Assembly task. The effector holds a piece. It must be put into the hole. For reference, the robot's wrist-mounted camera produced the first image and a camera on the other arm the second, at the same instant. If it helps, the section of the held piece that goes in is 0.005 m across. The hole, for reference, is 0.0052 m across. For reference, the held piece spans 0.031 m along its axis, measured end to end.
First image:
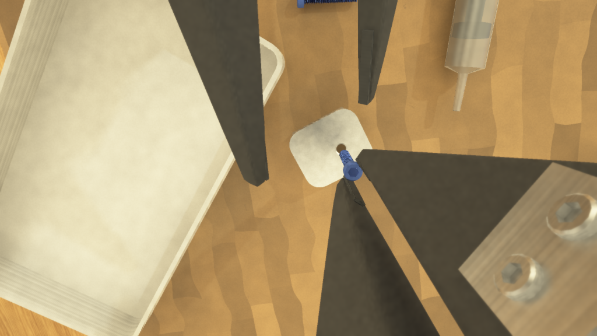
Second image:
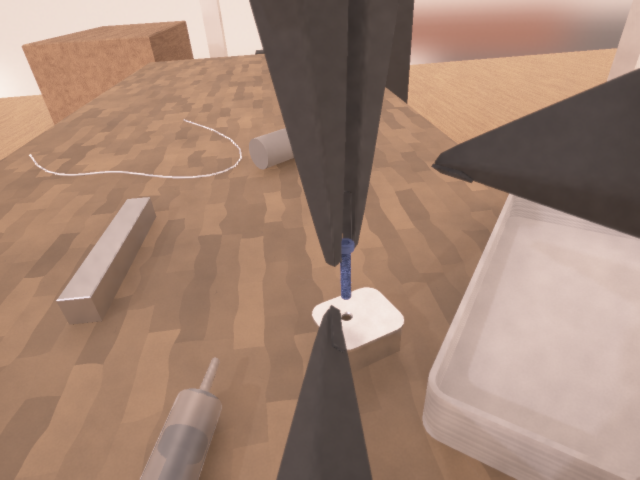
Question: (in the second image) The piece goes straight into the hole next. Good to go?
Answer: Yes. It's lined up and straight, so push it straight in.
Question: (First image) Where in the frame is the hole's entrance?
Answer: (341, 149)
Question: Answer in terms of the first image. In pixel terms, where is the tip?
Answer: (344, 154)
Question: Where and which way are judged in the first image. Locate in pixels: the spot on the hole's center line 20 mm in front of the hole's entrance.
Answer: (346, 158)
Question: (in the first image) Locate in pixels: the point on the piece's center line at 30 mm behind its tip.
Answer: (353, 171)
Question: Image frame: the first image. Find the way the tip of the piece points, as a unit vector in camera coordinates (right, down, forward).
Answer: [0.01, -0.27, 0.96]
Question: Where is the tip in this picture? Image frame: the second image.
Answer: (346, 296)
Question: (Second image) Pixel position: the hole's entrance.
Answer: (346, 316)
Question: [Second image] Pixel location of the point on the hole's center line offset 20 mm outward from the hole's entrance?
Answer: (345, 284)
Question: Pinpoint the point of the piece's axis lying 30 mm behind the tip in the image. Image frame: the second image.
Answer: (345, 243)
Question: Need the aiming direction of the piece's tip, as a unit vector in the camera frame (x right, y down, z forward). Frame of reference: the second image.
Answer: [0.05, 0.84, 0.54]
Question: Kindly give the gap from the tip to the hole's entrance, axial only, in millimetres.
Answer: 12.5 mm
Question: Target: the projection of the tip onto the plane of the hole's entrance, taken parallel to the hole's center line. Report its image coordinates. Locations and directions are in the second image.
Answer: (346, 316)
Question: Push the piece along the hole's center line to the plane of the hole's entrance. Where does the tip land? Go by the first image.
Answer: (341, 149)
